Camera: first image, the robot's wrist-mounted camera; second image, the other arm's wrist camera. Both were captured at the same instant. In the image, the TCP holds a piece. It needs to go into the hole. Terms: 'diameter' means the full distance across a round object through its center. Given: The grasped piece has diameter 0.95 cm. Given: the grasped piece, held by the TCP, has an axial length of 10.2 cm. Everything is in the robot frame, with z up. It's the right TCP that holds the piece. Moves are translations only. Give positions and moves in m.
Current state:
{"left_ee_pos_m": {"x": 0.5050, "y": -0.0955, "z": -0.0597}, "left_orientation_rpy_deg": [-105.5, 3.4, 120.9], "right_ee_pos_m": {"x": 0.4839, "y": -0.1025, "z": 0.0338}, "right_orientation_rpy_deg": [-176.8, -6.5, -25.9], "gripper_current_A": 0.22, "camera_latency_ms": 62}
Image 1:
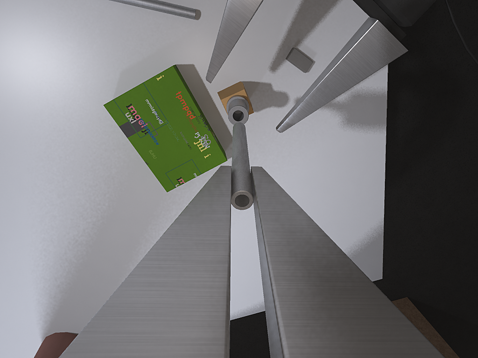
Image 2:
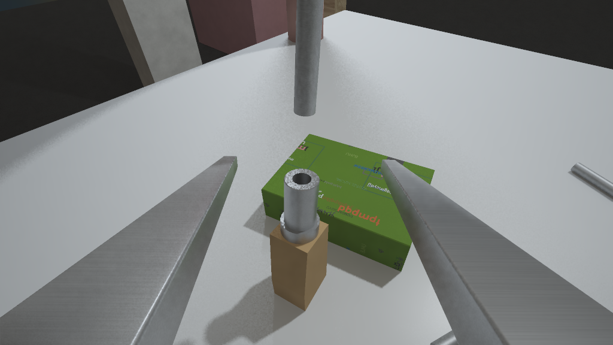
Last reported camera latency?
62 ms
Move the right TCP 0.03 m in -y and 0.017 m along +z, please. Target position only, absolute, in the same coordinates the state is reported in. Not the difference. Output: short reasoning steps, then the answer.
Now at {"x": 0.4839, "y": -0.1025, "z": 0.0338}
Move by {"x": 0.0000, "y": -0.0300, "z": 0.0170}
x: 0.4839 + 0.0000 = 0.4839
y: -0.1025 - 0.0300 = -0.1325
z: 0.0338 + 0.0170 = 0.0508
So: {"x": 0.4839, "y": -0.1325, "z": 0.0508}
